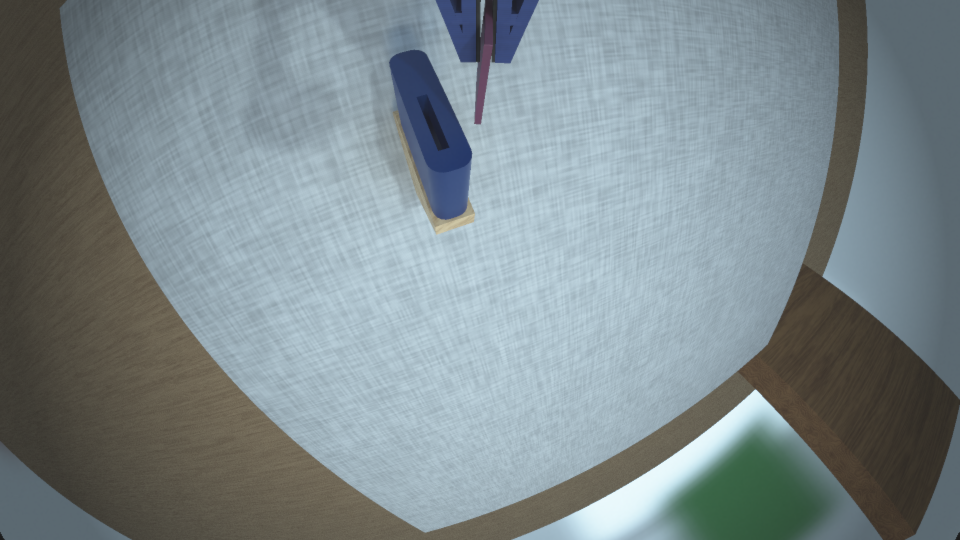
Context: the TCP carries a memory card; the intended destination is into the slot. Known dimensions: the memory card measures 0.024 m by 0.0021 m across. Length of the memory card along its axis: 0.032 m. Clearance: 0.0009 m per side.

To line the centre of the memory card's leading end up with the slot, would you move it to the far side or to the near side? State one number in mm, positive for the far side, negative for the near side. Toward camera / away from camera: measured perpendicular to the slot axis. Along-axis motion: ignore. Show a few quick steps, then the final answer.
Leading end at (478, 96), slot at (432, 120)
Gap along the axis ≈ 9.5 mm
Pushed straight in, it lands at (476, 114)
Its miss has a component of 6.2 px to the far side
Scale that way ≈ 2.18 px/mm
Offset = 6.2 / 2.18 = 2.8 mm
Answer: -2.8
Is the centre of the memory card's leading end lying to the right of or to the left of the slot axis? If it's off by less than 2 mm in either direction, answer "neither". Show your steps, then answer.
Leading end at (478, 96), slot at (432, 120)
Gap along the axis ≈ 9.5 mm
Pushed straight in, it lands at (476, 114)
Its miss has a component of 44.7 px right
Scale that way ≈ 2.9 px/mm
Offset = 44.7 / 2.9 = 15.4 mm
Answer: right
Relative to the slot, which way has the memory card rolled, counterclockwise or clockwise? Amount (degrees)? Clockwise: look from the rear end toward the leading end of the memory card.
clockwise, 23 degrees
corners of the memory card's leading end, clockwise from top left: (476, 72), (482, 72), (480, 125), (474, 124)
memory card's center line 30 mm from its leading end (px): (488, 24)
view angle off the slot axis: 39 degrees
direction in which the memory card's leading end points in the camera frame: [-0.08, 0.25, 0.96]
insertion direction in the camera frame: [-0.07, 0.24, 0.97]
